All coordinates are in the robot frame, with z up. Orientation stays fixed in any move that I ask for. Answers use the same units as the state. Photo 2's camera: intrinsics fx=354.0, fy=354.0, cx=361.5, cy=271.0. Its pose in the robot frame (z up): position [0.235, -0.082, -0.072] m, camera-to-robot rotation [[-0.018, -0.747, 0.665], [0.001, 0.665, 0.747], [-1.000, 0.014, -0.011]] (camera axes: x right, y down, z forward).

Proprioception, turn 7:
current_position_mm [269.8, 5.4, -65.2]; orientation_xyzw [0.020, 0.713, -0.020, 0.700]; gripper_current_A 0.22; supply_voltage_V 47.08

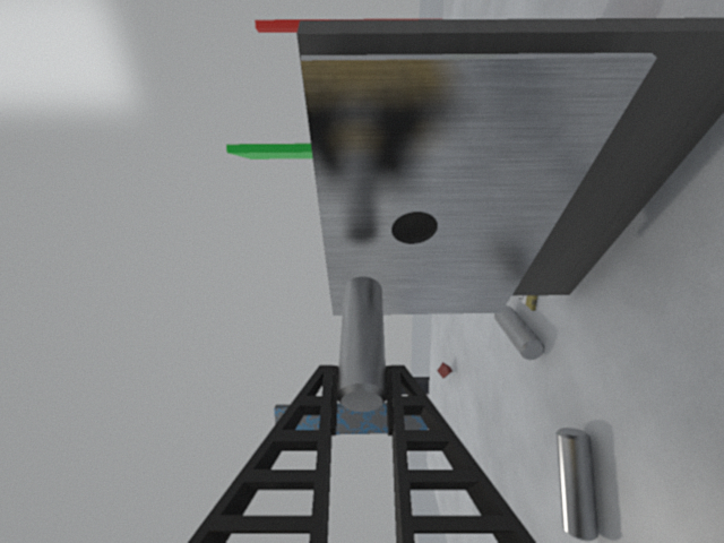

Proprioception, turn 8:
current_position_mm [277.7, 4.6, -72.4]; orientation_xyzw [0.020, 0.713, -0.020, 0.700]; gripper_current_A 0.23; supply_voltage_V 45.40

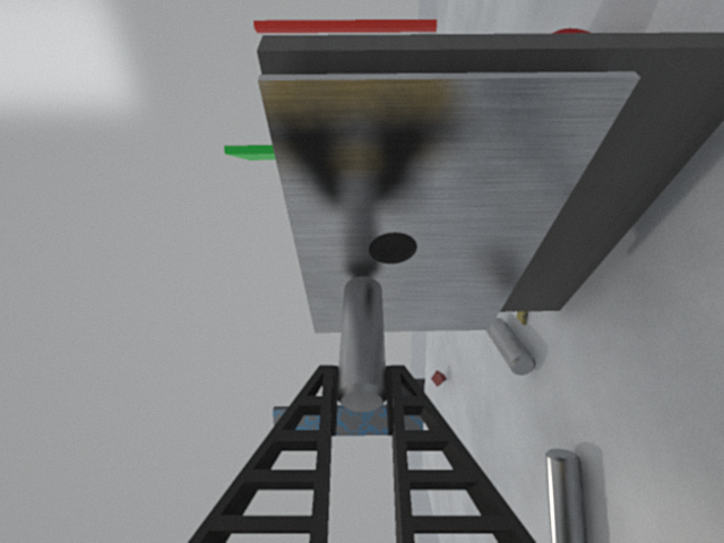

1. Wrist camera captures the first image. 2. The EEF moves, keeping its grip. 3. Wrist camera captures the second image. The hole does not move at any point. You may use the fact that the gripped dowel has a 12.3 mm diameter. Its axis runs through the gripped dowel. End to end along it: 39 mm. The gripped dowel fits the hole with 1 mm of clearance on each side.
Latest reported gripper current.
0.23 A
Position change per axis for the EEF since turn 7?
[7.9, -0.8, -7.2]
